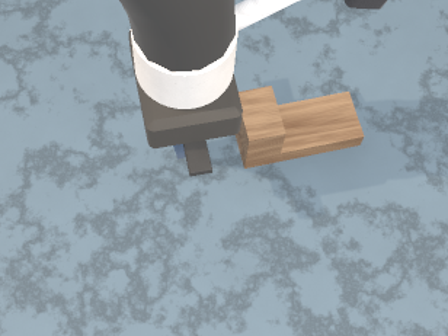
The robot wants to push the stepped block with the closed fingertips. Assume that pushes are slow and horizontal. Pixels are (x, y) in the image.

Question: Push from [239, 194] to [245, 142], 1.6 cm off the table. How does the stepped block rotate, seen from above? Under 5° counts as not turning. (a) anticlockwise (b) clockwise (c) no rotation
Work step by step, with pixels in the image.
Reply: In the image, it goes mostly up.
The center of mass is at [282, 127].
The push's line passes left of the center of mass.
Pushing up, left of the center of mass, turns it clockwise.
Answer: b
